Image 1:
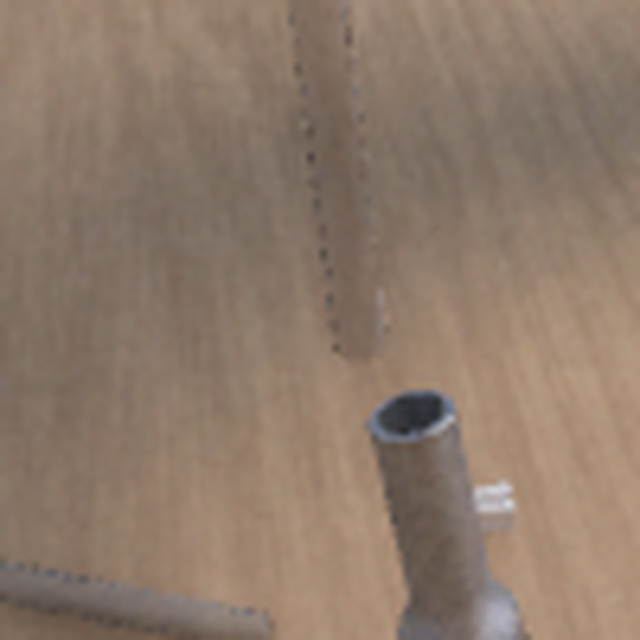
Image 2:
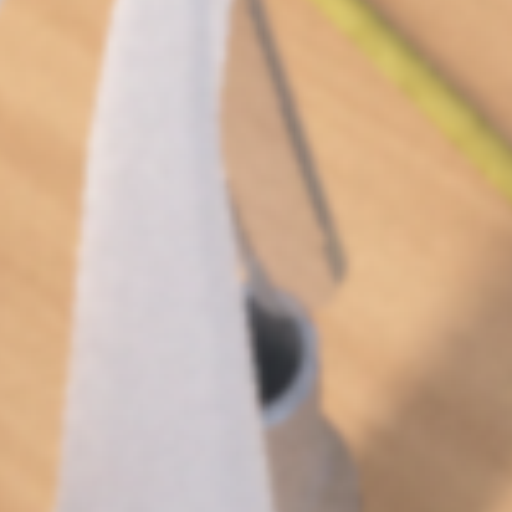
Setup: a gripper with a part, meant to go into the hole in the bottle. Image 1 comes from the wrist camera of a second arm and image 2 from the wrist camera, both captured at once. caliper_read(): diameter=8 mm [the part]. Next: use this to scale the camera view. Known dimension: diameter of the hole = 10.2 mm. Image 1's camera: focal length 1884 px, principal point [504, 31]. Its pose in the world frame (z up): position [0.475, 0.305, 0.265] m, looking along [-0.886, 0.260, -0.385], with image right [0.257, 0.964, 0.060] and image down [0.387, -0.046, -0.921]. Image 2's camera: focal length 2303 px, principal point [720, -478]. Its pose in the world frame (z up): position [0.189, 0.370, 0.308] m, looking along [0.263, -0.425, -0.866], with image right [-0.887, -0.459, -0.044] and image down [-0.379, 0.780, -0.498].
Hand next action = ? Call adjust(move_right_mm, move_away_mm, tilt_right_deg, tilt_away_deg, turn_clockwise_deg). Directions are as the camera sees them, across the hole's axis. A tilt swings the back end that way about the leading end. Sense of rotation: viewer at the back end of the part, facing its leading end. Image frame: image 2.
adjust(-5.0, -2.0, 6, 1, 0)
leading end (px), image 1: [360, 345]
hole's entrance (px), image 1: [411, 413]
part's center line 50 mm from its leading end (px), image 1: [320, 32]
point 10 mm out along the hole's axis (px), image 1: [397, 355]
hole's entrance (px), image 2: [243, 353]
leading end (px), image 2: [297, 268]
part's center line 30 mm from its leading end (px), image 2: [243, 122]
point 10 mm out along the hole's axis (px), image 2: [238, 309]
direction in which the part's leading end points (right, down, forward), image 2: [-0.02, 0.60, 0.80]
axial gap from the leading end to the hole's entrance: 12 mm
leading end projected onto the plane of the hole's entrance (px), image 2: [300, 321]
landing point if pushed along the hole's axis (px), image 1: [376, 413]
